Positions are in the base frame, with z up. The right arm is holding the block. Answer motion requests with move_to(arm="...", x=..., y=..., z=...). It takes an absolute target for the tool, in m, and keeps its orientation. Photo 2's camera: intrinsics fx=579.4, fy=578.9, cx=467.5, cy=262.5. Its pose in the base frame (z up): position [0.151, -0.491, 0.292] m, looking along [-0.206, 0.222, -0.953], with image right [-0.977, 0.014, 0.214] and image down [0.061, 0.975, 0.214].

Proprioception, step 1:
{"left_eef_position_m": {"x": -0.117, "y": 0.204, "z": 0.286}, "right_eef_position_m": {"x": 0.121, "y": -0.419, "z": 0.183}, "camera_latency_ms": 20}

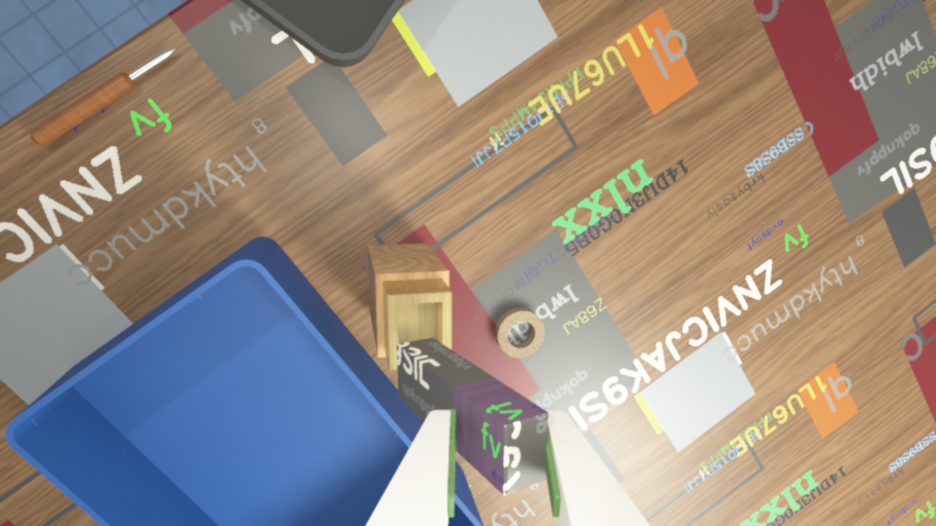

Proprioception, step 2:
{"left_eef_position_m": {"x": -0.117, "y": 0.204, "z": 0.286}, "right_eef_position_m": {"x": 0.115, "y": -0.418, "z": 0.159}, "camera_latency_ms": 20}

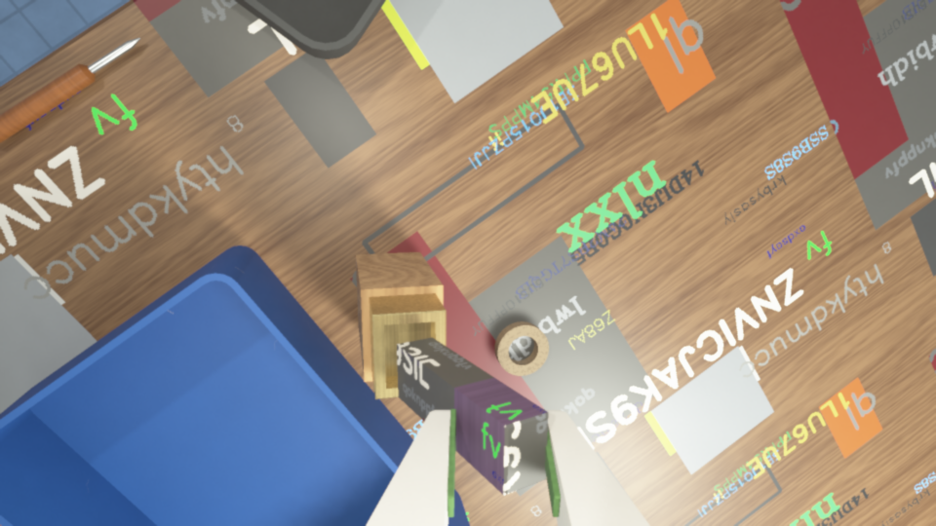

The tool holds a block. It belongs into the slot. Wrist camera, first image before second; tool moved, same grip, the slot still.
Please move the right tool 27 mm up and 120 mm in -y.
move_to(arm="right", x=0.115, y=-0.538, z=0.186)
